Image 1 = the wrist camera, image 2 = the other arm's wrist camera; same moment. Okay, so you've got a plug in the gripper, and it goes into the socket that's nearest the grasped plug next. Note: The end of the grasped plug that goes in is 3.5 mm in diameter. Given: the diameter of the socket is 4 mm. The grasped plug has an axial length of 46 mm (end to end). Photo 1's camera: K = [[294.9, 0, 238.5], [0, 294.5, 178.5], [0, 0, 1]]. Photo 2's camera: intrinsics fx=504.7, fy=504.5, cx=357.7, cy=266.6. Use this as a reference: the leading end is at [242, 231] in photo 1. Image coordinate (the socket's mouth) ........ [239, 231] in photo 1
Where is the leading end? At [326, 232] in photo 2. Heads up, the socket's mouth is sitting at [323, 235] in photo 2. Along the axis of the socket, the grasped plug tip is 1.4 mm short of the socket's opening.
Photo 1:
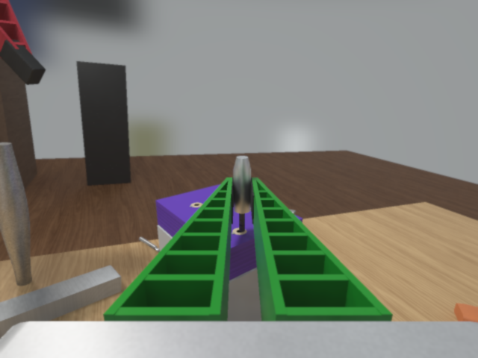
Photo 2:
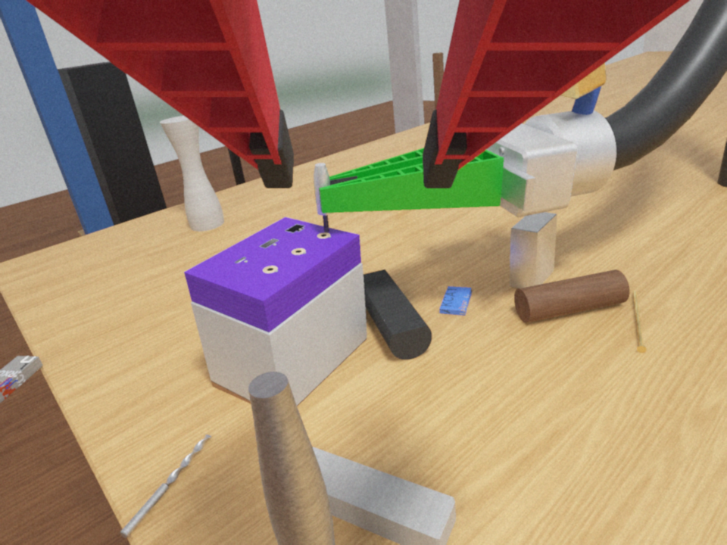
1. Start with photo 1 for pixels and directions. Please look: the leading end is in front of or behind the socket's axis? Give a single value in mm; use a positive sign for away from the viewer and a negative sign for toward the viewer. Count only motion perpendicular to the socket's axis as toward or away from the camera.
-2.6

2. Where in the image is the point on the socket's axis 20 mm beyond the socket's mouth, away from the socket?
[239, 200]

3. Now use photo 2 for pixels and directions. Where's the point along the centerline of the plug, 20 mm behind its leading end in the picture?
[324, 203]

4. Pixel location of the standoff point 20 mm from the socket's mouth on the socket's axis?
[320, 207]

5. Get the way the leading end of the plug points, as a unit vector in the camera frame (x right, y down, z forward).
[0.06, 0.87, 0.48]

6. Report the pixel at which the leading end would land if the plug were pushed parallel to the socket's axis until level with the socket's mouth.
[327, 234]

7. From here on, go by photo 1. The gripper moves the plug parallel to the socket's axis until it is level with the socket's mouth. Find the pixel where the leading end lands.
[241, 233]
